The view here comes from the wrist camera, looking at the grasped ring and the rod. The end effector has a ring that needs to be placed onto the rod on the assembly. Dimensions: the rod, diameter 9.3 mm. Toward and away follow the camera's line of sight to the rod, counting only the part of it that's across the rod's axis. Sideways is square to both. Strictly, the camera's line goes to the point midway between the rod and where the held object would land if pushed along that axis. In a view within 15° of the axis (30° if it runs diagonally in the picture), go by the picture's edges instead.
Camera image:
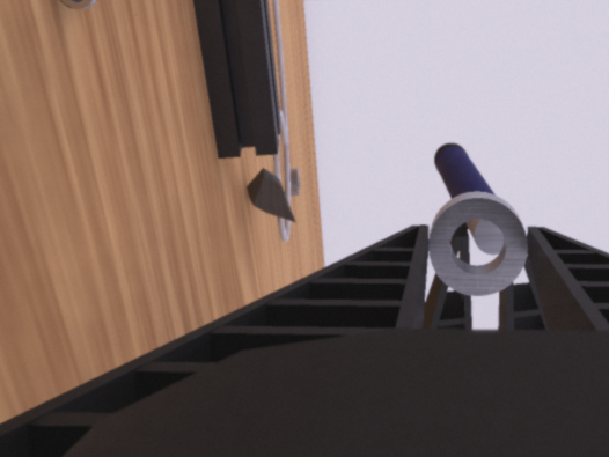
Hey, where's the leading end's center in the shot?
(477, 238)

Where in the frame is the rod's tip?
(494, 234)

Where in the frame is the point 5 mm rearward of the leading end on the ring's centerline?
(478, 245)

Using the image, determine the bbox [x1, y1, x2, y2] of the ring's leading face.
[429, 191, 524, 285]

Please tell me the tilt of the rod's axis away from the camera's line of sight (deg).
22°

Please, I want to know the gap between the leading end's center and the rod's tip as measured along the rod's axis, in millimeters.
9.8 mm

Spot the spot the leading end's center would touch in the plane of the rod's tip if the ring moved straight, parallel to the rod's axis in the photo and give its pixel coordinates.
(469, 223)

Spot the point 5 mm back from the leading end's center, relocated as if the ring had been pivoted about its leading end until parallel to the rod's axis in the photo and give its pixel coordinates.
(481, 247)

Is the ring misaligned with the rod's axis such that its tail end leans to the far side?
no

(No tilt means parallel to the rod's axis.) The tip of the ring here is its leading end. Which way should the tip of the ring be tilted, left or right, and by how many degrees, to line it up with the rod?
Left, 5 degrees

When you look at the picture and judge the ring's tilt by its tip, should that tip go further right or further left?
The tip should go further left.

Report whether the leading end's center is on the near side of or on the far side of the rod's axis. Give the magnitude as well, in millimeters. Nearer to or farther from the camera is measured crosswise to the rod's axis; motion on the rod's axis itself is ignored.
near side, 5.2 mm

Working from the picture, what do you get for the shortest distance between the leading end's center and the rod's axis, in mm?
6.4 mm
